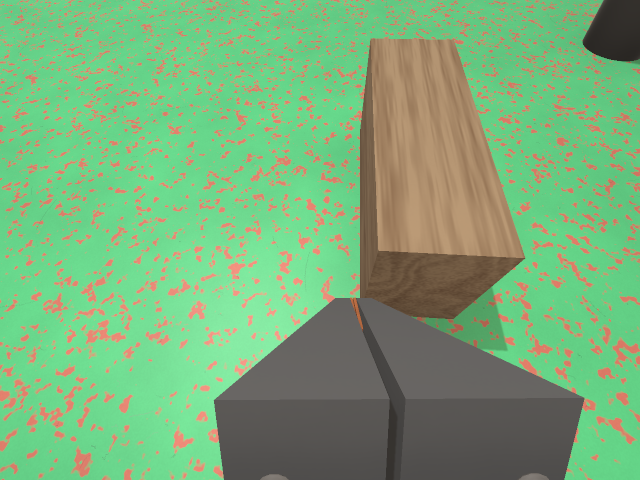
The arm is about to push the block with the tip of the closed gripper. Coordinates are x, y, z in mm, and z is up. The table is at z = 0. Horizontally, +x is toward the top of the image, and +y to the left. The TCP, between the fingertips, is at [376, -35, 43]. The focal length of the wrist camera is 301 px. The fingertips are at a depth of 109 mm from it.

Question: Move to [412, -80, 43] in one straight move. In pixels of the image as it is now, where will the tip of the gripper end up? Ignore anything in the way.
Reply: [452, 231]

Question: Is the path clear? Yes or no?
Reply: No

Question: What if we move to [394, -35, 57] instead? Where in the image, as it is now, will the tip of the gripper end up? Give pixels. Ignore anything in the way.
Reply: [352, 253]

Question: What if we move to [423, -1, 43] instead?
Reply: [271, 212]

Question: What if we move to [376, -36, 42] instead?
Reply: [354, 315]

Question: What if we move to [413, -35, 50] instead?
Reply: [348, 220]

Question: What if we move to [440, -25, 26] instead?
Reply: [324, 205]

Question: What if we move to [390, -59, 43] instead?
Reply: [412, 279]
